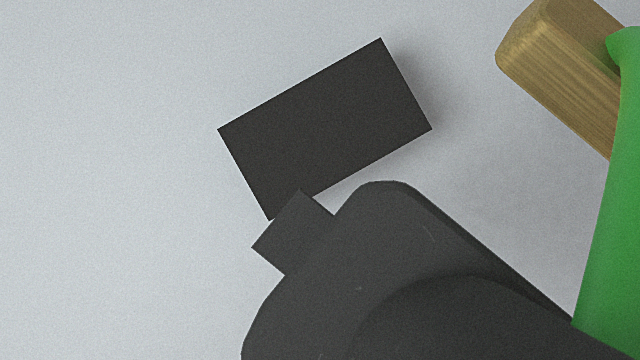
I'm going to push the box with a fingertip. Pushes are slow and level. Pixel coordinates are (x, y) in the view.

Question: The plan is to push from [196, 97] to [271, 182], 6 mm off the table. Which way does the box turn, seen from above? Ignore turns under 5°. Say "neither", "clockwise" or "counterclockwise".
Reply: counterclockwise
